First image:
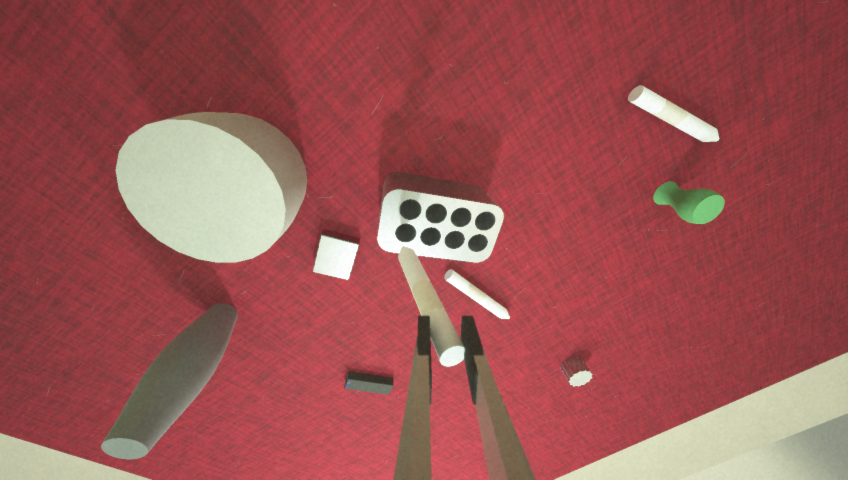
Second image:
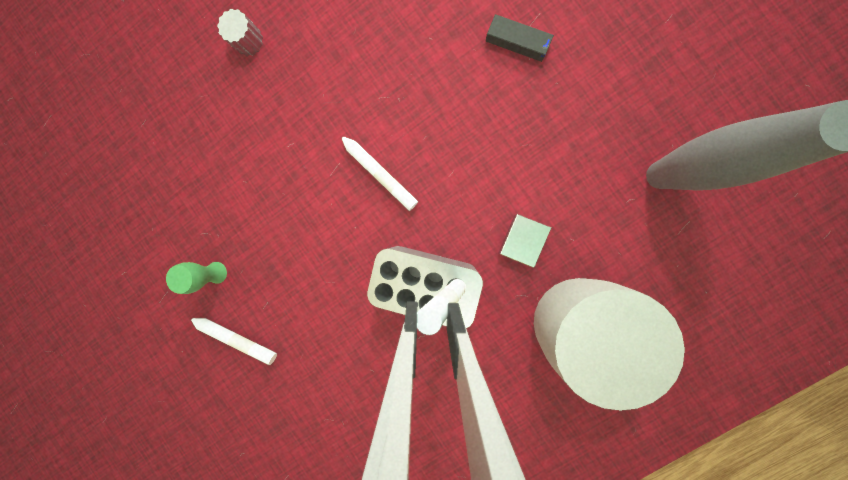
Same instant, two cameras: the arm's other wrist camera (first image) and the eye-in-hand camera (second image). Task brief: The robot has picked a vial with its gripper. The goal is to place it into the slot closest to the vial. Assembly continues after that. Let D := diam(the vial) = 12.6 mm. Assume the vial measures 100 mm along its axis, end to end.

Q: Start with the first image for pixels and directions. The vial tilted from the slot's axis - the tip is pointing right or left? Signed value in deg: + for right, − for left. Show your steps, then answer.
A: Tip at [403, 247]
50 mm back along its center line: [422, 288]
If it were straight, that would be at [406, 290]
The difference has a component of 15.6 px right
At about 1.7 px/mm, that's 15.6 / 1.7 = 9.2 mm
Its back end leans asin(9.2 / 50) = 11° that way, so its tip points left
=> -11
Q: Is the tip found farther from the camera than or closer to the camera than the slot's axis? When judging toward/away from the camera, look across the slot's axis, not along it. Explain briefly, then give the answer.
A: Tip at [403, 247], slot at [405, 233]
Gap along the axis ≈ 13.3 mm
Pushed straight in, it lands at [402, 239]
Its miss has a component of 5.8 px farther from the camera
Scale that way ≈ 1.14 px/mm
Offset = 5.8 / 1.14 = 5.1 mm
=> farther
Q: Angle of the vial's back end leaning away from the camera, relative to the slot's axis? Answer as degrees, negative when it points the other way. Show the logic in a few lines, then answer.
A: If it were straight, the vial would be seen about 30° from end-on
It's seen about 32° from end-on
Its back end leans 32 - 30 = 2° farther from the camera, so its tip points closer to the camera
=> 2
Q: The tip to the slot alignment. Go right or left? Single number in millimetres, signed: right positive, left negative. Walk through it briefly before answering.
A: Tip at [403, 247], slot at [405, 233]
Gap along the axis ≈ 13.3 mm
Pushed straight in, it lands at [402, 239]
Its miss has a component of 3.7 px left
Scale that way ≈ 1.29 px/mm
Offset = 3.7 / 1.29 = 2.9 mm
=> 2.9
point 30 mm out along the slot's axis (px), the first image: [407, 253]
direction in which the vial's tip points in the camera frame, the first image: [-0.28, -0.46, 0.84]
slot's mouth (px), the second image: [456, 287]
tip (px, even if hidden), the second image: [460, 284]
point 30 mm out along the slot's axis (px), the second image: [457, 295]
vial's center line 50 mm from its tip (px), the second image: [448, 298]
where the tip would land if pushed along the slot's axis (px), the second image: [459, 281]
